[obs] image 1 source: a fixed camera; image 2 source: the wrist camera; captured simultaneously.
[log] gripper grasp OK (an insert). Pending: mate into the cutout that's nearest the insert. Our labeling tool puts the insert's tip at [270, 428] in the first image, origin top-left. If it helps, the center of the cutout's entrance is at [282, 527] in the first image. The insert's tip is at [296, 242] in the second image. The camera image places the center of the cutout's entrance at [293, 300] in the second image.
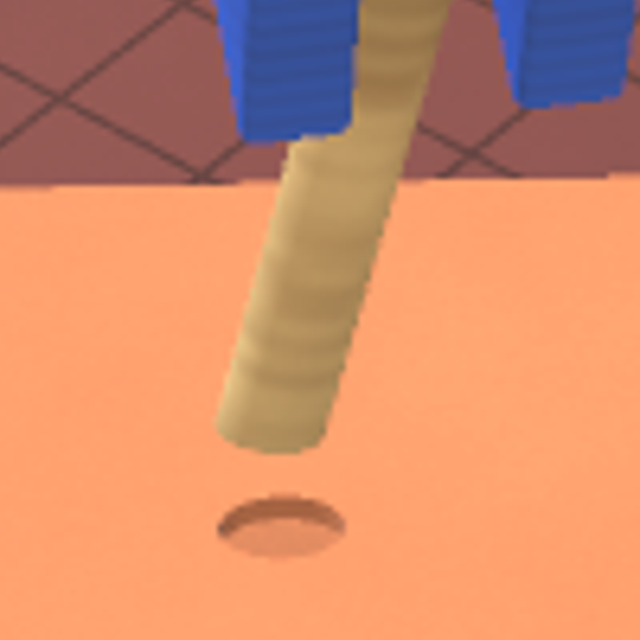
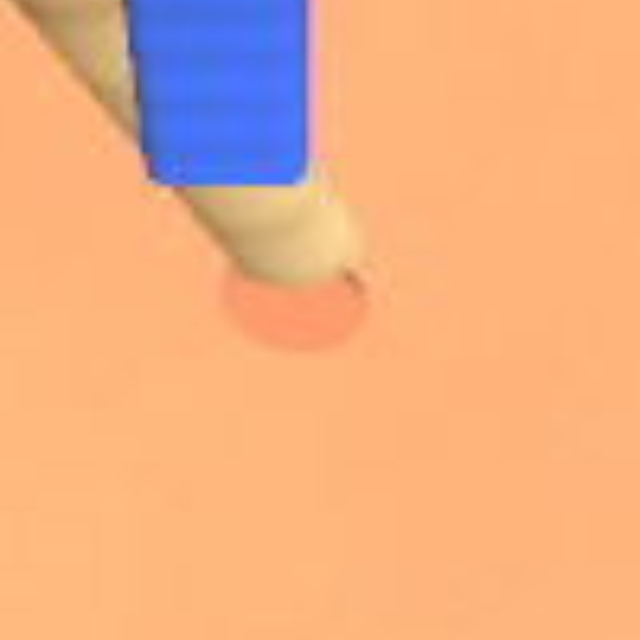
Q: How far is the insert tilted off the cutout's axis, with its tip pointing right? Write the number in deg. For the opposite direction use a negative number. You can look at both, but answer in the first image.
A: -14
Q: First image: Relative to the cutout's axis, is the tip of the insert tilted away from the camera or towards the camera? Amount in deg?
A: 1° away
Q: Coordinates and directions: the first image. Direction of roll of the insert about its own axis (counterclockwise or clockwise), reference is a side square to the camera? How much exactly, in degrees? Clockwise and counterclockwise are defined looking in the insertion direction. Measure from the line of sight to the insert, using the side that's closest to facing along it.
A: 20° counterclockwise
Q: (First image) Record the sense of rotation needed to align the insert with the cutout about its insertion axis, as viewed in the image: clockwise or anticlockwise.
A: clockwise
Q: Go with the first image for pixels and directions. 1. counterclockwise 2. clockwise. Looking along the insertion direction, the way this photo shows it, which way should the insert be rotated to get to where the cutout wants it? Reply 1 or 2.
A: 2
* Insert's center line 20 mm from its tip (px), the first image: [328, 222]
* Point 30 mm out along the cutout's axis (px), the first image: [266, 215]
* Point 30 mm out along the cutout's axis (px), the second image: [271, 134]
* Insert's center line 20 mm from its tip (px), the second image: [194, 111]
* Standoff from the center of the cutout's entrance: 10.3 mm
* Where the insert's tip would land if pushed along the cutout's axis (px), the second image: [302, 294]
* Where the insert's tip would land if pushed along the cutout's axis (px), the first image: [275, 532]
